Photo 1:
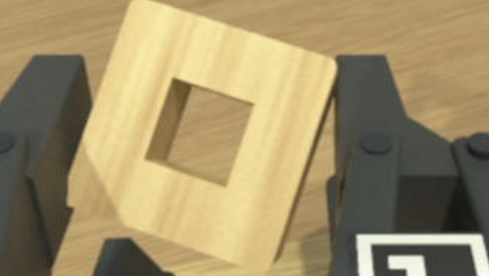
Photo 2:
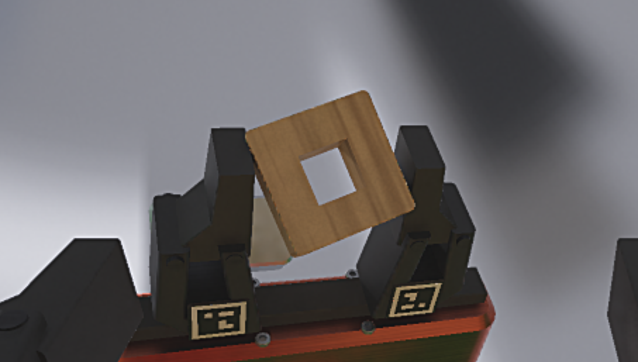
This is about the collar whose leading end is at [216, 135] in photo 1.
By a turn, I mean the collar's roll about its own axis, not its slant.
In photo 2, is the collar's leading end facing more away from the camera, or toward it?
toward

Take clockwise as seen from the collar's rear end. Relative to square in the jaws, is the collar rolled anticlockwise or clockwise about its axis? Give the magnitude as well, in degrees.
clockwise, 18.4°

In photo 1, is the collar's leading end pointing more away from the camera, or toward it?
away

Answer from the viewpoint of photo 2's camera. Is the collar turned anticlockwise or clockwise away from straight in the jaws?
anticlockwise

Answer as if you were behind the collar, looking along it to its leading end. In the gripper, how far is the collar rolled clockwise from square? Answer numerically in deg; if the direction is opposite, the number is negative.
18.4
